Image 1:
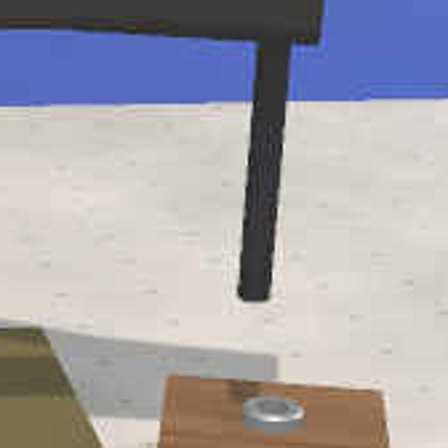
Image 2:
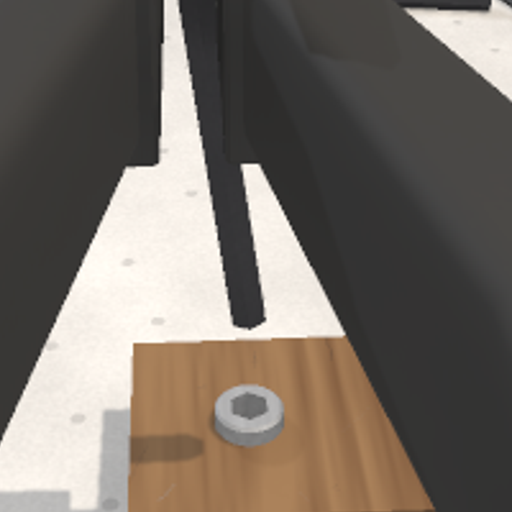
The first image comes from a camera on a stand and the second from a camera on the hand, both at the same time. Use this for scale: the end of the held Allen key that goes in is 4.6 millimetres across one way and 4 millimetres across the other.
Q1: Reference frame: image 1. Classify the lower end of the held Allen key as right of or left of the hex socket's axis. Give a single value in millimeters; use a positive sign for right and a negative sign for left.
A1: -4
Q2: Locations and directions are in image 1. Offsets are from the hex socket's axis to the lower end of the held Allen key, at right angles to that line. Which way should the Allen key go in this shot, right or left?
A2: It should go right.
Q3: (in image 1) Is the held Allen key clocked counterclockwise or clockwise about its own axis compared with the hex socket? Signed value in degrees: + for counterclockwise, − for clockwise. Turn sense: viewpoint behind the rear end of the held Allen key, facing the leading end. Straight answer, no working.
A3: -1
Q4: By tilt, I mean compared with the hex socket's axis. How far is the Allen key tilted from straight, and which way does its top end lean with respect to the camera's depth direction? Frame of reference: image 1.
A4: 8 degrees, top end away from the camera
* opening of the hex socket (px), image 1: [273, 406]
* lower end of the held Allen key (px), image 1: [253, 300]
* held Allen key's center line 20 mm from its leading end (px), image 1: [265, 157]
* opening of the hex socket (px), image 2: [249, 405]
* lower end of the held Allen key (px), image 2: [249, 319]
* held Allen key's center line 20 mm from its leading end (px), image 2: [224, 172]
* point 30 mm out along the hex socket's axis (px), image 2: [247, 195]
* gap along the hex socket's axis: 16 mm
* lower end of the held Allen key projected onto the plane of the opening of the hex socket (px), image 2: [249, 428]
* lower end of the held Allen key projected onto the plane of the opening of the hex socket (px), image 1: [244, 403]
